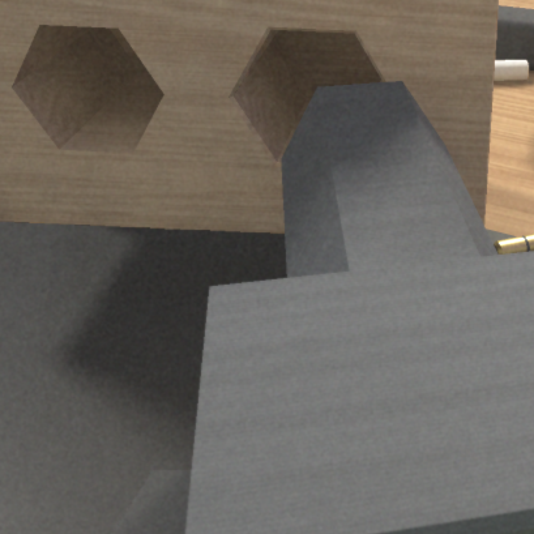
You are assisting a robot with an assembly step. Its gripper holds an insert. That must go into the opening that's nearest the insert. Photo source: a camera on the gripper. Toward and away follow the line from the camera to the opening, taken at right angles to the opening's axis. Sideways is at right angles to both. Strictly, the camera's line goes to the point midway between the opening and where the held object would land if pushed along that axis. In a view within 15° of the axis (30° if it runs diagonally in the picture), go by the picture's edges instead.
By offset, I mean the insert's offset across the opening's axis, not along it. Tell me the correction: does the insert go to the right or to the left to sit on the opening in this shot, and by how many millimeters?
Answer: To the left, 14.3 millimeters
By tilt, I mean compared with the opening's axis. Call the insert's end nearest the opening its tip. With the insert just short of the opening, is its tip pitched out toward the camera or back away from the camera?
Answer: Back away from the camera
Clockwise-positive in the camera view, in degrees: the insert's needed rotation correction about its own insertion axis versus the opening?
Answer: 3.3°
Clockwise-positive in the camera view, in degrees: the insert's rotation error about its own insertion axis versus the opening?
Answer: -3.3°
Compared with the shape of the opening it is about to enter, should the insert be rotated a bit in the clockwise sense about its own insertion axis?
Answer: Yes
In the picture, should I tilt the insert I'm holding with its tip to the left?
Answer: No
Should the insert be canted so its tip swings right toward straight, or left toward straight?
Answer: Right
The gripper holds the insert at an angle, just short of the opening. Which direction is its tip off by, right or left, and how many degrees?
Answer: Left, 10.7 degrees
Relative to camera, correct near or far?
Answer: Near
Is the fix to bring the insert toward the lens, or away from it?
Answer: Toward the lens, 2.1 mm.
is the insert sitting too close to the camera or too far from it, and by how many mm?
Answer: too far from the camera, 2.1 mm
